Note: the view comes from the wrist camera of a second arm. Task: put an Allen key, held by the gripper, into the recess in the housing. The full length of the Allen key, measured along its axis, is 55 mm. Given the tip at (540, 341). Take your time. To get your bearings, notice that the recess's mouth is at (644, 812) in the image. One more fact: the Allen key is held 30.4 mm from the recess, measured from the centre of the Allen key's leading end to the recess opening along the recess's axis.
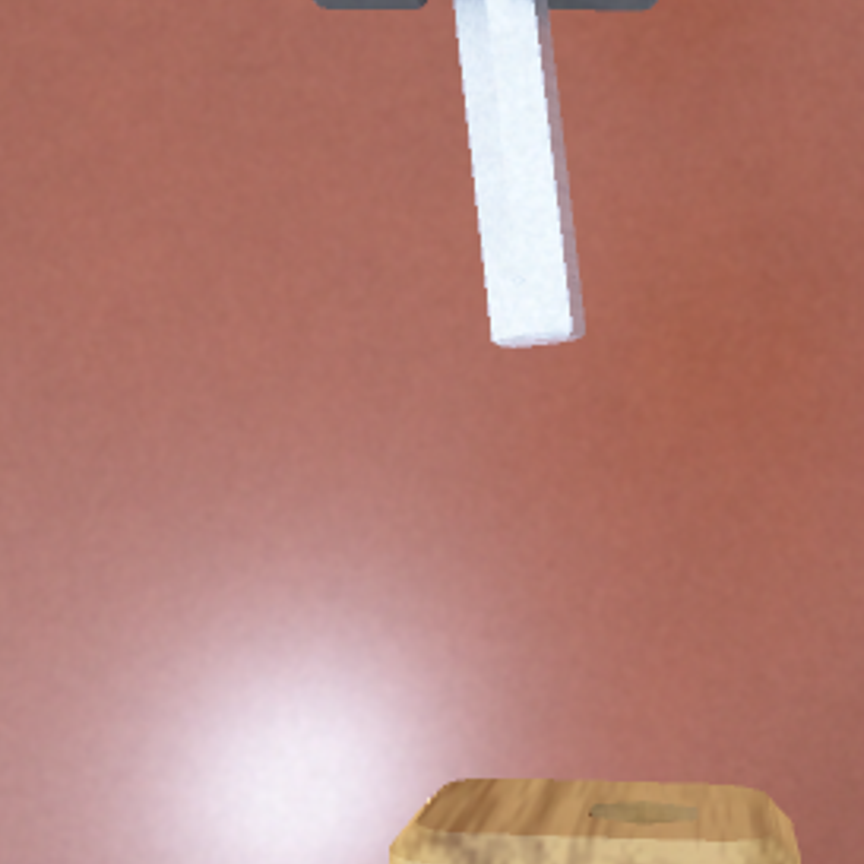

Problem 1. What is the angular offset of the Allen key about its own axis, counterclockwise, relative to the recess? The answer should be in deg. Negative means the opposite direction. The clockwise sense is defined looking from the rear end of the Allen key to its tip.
-13
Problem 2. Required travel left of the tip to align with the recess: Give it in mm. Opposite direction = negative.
-7.7
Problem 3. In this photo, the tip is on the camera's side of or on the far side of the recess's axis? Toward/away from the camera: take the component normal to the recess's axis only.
Far side
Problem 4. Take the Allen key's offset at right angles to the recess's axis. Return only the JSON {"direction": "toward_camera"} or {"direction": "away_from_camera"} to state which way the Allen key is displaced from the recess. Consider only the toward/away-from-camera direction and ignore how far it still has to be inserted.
{"direction": "away_from_camera"}
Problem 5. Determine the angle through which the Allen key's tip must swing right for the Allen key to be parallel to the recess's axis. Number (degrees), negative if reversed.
-8
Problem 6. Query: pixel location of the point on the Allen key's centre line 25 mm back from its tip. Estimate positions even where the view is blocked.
(502, 13)
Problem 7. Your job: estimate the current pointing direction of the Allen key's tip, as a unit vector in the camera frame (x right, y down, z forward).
[0.12, 0.99, -0.06]
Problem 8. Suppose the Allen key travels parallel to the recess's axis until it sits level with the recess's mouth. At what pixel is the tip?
(531, 752)
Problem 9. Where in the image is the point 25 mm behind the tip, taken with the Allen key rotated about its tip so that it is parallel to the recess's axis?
(547, 10)
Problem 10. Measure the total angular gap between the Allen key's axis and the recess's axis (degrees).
8°
